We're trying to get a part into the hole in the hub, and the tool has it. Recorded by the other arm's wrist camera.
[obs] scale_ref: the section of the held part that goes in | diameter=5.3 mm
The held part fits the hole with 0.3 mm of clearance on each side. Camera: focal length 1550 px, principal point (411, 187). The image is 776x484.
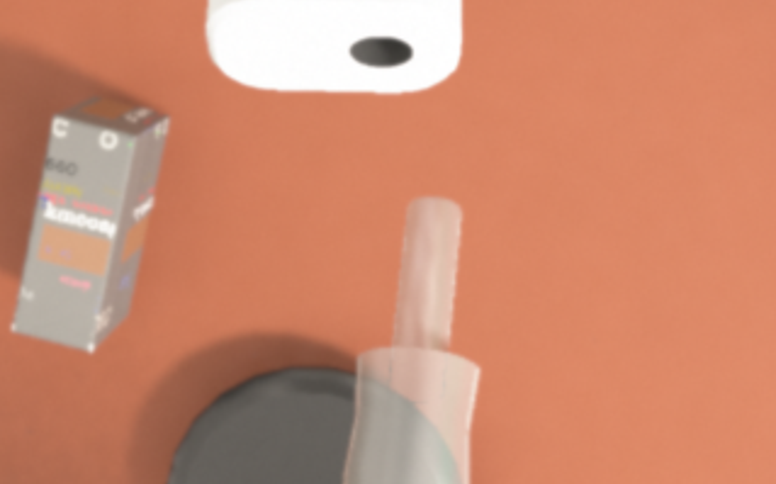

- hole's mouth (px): (381, 52)
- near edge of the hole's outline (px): (381, 35)
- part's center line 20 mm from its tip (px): (414, 404)
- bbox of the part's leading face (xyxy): [411, 196, 458, 214]
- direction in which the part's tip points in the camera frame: [0.10, -0.92, 0.38]
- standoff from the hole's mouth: 7 mm
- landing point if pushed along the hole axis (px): (435, 140)
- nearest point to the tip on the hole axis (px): (379, 123)
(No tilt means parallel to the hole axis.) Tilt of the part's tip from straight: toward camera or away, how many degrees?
Toward, 3°
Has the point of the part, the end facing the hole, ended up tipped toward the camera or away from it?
Toward the camera
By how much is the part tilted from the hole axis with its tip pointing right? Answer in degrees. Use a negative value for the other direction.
5
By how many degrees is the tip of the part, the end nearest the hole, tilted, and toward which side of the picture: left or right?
5° to the right
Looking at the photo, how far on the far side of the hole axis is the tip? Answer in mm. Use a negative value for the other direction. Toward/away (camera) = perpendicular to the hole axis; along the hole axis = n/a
17
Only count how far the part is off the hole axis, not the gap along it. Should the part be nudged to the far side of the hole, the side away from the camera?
No
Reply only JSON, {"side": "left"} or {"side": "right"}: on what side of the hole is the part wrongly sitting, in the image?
{"side": "right"}
